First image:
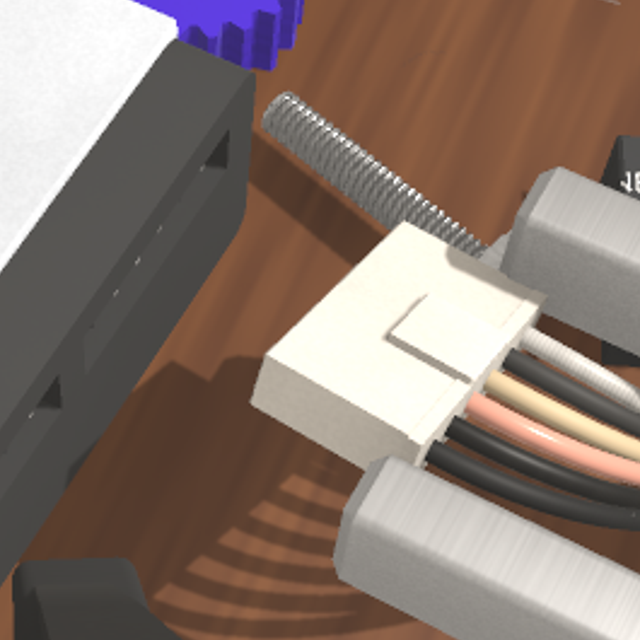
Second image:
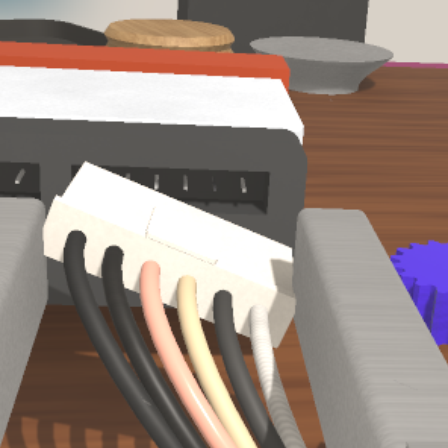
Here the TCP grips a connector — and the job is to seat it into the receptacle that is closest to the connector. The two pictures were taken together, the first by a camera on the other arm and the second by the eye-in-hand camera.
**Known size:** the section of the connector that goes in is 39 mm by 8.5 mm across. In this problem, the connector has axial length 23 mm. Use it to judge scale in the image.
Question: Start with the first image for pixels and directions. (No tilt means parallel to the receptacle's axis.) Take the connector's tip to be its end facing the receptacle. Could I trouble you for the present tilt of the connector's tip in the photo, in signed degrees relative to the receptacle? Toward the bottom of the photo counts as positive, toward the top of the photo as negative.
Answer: -4°
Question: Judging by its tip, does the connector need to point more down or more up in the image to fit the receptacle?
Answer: down
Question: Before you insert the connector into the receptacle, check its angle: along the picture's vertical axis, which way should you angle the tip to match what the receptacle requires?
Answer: Down
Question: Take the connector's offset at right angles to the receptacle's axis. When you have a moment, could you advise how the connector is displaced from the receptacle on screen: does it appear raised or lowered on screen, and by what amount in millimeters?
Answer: Raised, 2.6 mm
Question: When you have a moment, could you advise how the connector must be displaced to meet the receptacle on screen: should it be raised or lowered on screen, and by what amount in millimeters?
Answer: Lowered, 2.6 mm
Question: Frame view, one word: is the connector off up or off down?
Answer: up
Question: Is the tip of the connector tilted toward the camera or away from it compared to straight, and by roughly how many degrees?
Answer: Away from the camera, 3°
